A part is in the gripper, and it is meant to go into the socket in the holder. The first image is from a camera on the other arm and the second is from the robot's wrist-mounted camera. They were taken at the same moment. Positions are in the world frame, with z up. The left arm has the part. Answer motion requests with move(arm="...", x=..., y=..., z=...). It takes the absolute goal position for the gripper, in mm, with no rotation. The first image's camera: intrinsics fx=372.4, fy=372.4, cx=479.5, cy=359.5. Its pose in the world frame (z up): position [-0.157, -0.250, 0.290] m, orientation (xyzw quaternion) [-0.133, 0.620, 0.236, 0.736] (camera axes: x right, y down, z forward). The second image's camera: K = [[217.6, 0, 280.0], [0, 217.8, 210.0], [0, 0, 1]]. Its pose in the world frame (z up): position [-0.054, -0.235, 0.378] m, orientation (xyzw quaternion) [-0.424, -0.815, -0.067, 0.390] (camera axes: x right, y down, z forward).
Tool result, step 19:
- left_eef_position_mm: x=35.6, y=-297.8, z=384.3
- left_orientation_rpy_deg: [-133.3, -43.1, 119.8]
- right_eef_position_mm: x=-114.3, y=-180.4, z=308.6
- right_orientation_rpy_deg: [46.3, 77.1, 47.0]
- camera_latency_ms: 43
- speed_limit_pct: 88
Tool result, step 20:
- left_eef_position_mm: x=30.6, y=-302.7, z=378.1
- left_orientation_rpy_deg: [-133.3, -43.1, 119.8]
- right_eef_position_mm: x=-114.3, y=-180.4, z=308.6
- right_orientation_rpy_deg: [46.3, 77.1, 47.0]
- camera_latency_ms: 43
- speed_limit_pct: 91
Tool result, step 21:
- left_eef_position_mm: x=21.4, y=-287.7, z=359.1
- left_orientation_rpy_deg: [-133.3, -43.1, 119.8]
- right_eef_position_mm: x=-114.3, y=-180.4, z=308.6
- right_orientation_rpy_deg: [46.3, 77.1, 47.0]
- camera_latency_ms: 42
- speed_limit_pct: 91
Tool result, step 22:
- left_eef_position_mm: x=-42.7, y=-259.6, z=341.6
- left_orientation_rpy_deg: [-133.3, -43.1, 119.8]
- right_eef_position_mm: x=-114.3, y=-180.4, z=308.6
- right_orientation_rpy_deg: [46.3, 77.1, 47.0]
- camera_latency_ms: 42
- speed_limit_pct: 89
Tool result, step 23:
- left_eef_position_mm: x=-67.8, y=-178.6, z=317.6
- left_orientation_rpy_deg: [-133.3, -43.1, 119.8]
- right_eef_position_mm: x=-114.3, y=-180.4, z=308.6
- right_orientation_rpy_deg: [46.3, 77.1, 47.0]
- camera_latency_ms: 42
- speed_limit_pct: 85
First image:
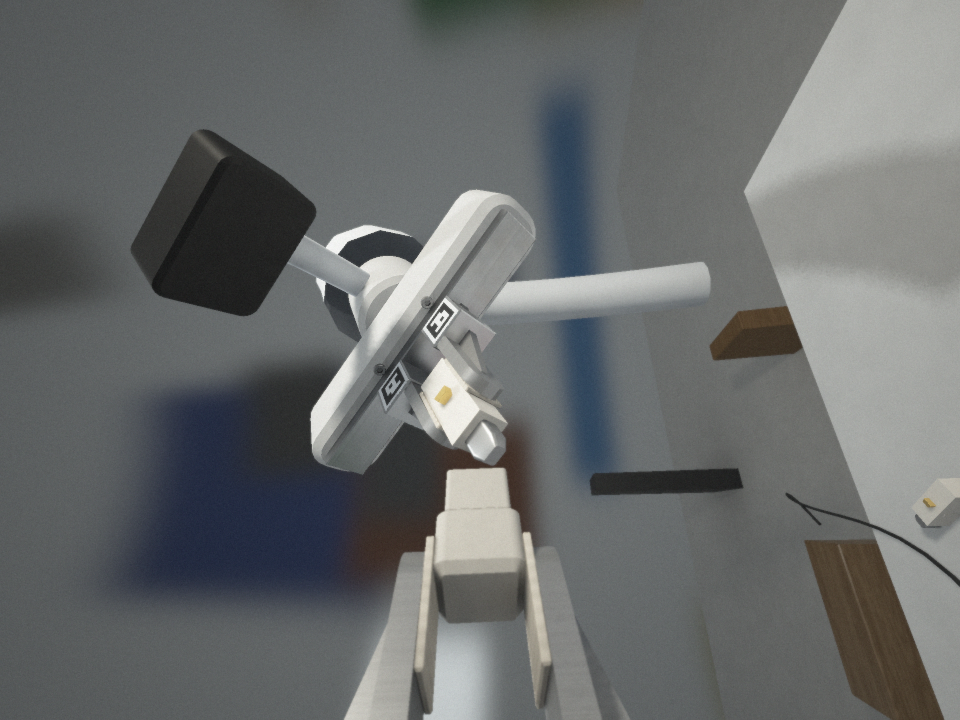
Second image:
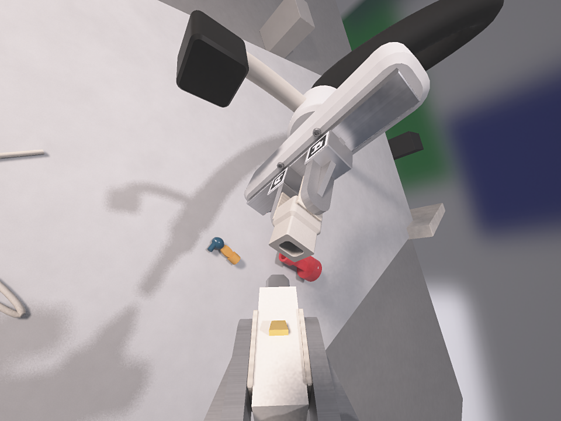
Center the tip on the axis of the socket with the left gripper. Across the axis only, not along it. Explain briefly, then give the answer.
Now at x=-67.8, y=-178.6, z=317.6
Move by x=-0.8, y=-1.0, z=4.9
x: -67.8 - 0.8 = -68.6
y: -178.6 - 1.0 = -179.6
z: 317.6 + 4.9 = 322.5
Answer: move(arm="left", x=-68.6, y=-179.6, z=322.5)
